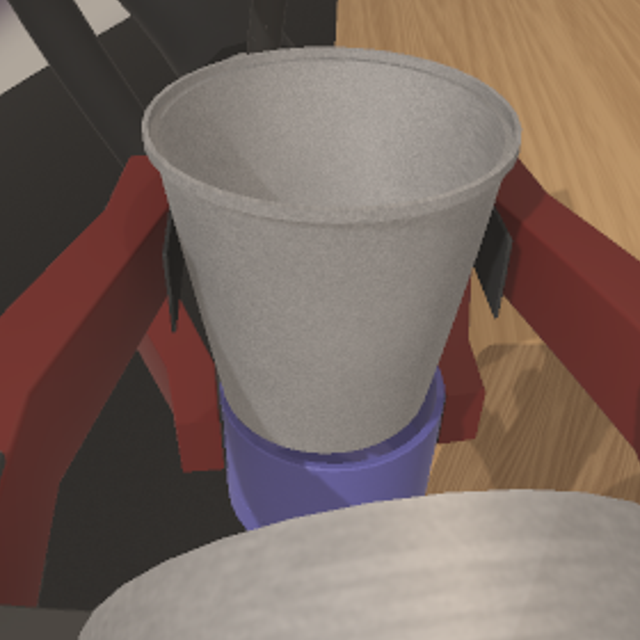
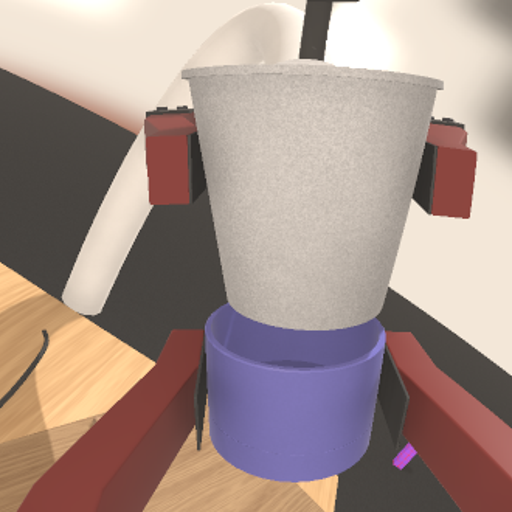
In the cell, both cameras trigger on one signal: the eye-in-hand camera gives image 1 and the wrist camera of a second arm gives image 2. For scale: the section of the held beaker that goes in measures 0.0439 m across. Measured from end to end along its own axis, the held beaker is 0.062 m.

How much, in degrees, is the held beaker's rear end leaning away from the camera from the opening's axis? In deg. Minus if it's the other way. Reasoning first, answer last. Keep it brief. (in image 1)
If it were straight, the held beaker would be seen about 46° from end-on
It's seen about 46° from end-on
Its rear end leans 46 - 46 = 0°
Answer: 0
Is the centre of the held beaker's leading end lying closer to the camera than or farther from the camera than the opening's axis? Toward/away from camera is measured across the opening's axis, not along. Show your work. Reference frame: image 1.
Image 1: leading end at [325, 375], opening at [332, 383]
Image 2: leading end at [305, 296], opening at [295, 325]
Let g be the gap along the axis, d the offset away from image 1's camera, and s the offset to the right in image 1
s ≈ -1.8 mm
In image 1 it looks 1.5 mm out along the axis: 0.71 g + 0.7 d + 0.01 s = 1.5
In image 2 it looks 8.3 mm out along the axis: 0.9 g - 0.43 d + 0.04 s = 8.3
Solving: g = 7.0 mm, d = -4.9 mm
Answer: Closer
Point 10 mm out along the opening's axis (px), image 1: [334, 350]
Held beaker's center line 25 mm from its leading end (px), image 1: [328, 283]
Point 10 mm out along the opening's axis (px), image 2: [297, 291]
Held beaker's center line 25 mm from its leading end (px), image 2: [309, 209]
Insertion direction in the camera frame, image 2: [0.01, 0.86, 0.51]
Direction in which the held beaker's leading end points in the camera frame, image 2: [0.01, 0.86, 0.51]
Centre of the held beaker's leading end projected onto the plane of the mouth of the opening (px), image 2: [303, 318]
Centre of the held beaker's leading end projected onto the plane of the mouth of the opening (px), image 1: [324, 398]
